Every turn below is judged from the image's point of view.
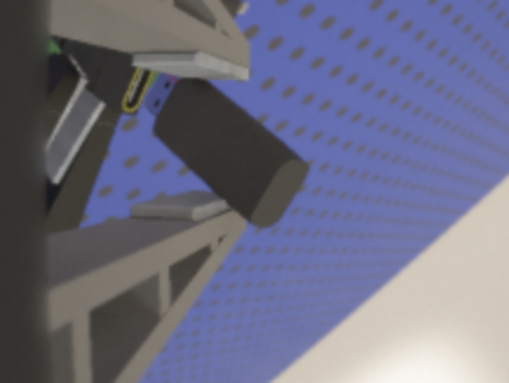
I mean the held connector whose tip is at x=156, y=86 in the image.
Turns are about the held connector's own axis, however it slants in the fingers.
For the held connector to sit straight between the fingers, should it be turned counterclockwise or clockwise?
Counterclockwise
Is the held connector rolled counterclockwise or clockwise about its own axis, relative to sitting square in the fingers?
Clockwise
